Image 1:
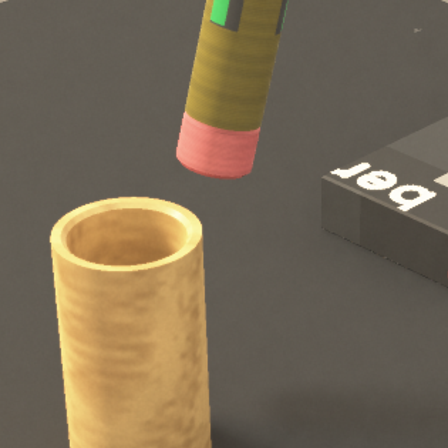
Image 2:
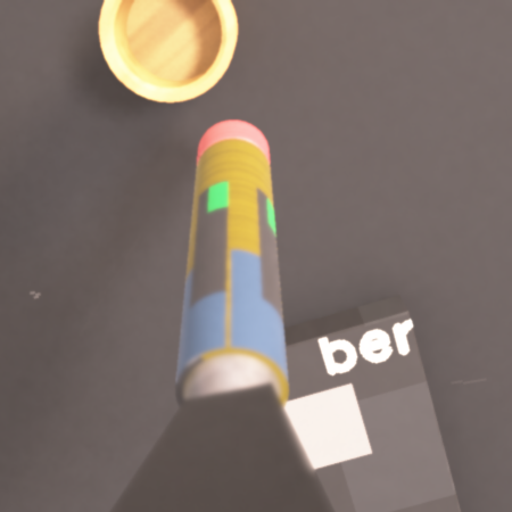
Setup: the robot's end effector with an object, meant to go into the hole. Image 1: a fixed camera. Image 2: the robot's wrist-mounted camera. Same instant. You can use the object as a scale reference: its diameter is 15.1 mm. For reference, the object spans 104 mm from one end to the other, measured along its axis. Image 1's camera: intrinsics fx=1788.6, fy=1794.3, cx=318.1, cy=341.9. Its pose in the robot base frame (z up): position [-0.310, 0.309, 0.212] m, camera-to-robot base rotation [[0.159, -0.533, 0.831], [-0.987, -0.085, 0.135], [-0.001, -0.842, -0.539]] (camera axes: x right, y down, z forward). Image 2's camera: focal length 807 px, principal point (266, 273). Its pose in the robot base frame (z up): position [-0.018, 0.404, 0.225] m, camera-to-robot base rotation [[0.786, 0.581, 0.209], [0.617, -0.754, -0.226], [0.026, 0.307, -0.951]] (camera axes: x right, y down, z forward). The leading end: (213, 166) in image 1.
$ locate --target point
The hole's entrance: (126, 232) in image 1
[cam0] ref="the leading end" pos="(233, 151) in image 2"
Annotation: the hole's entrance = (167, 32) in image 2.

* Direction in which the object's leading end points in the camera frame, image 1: [-0.22, 0.88, 0.41]

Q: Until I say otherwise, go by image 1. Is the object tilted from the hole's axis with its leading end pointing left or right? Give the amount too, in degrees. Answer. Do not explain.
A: Left, 13 degrees

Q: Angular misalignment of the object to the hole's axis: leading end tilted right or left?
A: Left
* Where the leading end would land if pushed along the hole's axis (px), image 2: (233, 150)

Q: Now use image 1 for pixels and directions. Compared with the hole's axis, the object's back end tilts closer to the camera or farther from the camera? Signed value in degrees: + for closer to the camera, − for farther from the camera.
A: -6

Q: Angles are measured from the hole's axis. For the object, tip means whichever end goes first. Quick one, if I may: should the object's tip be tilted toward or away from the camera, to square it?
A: Away
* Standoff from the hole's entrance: 1.8 mm
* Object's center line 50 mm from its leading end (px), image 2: (232, 277)
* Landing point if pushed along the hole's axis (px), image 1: (213, 174)
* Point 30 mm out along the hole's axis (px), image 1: (116, 84)

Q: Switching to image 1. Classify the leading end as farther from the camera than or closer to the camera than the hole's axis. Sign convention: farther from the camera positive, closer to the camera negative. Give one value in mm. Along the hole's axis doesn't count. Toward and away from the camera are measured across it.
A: +22.1

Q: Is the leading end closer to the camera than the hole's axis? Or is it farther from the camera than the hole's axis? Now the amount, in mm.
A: Farther, 22.1 mm
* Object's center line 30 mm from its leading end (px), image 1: (243, 19)

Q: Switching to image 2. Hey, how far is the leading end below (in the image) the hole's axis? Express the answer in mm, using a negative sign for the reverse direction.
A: +24.5

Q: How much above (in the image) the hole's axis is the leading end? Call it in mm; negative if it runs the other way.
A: -24.5
